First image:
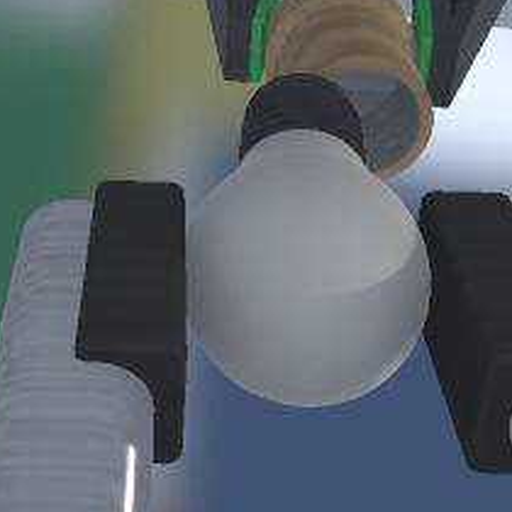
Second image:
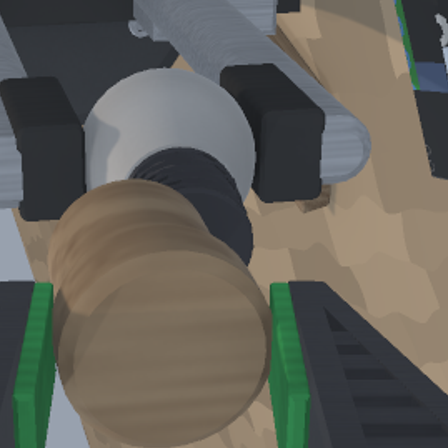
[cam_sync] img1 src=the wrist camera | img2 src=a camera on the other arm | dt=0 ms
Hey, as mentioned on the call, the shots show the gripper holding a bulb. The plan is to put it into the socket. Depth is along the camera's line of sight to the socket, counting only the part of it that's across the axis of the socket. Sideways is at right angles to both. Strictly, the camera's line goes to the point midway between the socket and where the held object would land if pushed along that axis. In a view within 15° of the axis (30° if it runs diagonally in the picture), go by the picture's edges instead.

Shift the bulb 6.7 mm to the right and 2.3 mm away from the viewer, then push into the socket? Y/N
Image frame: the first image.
No. Swing the bulb's rear end 5 degrees to the right, pivoting on its leading end. Then make that move, and guide it straight in.
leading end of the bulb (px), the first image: [301, 122]
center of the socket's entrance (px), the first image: [359, 123]
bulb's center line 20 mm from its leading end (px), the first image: [302, 220]
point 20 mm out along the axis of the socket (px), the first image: [389, 223]
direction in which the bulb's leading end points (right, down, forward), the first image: [0.12, -0.41, 0.90]
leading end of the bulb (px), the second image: [192, 247]
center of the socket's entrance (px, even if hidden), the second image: [129, 256]
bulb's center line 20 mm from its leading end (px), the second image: [173, 182]
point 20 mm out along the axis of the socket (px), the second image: [102, 190]
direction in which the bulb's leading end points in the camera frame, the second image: [0.09, 0.45, -0.89]
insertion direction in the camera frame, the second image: [0.18, 0.44, -0.88]
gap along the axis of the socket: 0.7 mm
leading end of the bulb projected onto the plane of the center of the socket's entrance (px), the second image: [193, 250]
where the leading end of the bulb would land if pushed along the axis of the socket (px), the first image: [300, 119]
